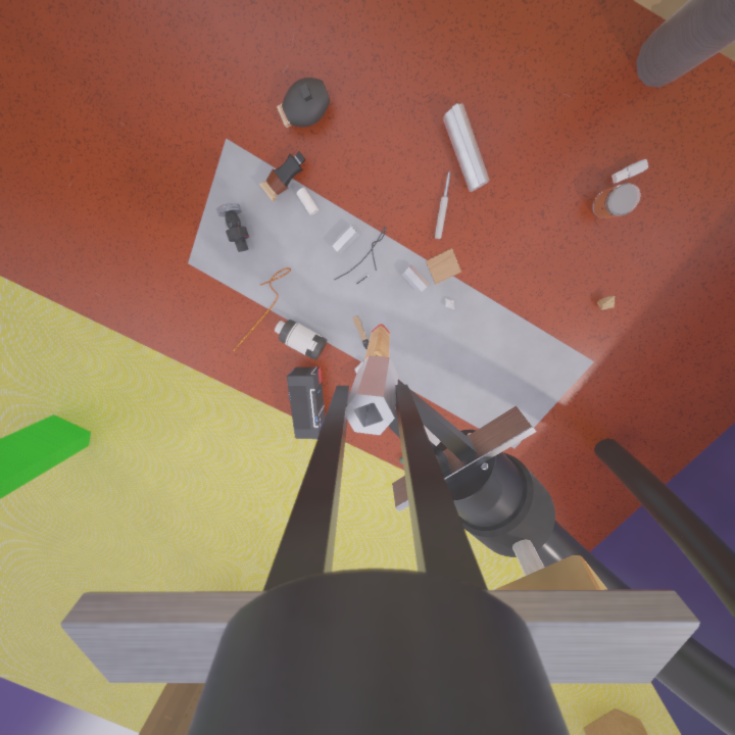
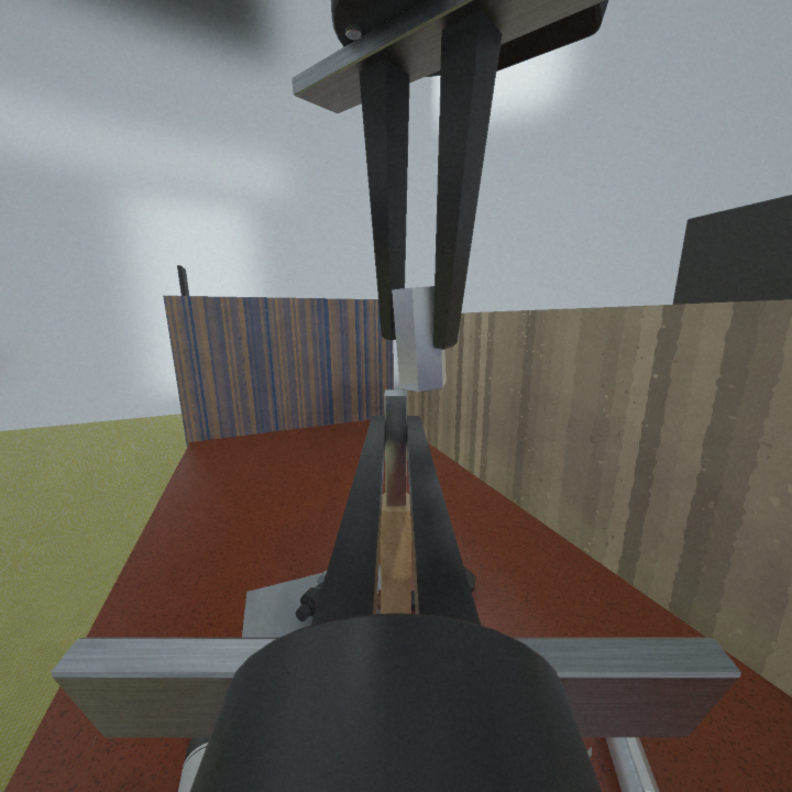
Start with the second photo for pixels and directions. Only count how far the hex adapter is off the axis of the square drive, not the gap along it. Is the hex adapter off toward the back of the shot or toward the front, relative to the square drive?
Toward the back

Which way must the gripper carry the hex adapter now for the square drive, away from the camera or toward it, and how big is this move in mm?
Toward the camera, 9.6 mm.

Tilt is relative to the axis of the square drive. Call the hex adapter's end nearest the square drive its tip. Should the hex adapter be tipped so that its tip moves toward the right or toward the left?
Its tip should move toward the left.

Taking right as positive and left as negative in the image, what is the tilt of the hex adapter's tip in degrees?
4°

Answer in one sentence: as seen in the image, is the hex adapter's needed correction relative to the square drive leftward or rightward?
Its needed correction is leftward.
